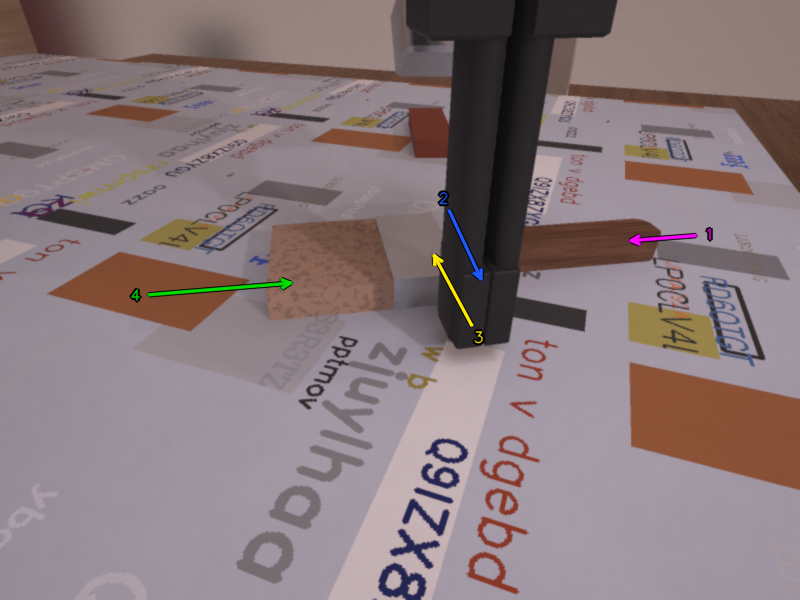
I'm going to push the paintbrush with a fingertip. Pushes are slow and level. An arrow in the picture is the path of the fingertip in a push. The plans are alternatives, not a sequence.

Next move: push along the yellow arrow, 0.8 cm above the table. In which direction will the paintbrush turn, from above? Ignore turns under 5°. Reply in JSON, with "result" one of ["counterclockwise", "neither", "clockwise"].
{"result": "neither"}

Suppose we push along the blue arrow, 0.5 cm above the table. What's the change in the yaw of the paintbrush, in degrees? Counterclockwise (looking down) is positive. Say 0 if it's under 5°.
-25

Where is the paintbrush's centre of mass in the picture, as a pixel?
(430, 255)
